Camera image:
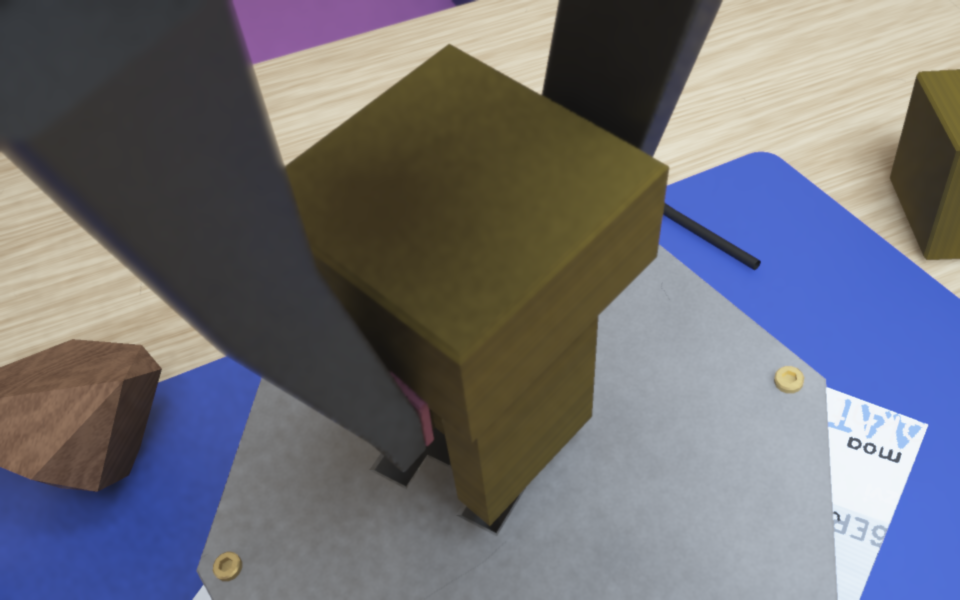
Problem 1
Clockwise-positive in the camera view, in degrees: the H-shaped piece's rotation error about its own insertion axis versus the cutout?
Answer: 11°
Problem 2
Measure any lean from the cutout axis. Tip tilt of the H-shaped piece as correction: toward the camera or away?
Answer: As correction, the tip should be tilted 3° toward the camera.
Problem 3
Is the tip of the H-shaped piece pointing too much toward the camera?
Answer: No
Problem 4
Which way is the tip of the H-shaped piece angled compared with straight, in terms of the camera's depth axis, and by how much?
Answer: Away from the camera, 3°
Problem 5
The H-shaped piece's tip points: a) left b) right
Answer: a
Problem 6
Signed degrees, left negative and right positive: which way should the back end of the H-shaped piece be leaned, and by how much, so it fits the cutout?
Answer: -7°
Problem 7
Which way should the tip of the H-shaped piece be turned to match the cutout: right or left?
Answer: Right
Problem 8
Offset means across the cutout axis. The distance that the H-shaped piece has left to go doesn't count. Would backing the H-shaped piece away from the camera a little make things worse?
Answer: No
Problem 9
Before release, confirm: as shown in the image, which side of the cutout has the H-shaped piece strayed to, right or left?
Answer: Right
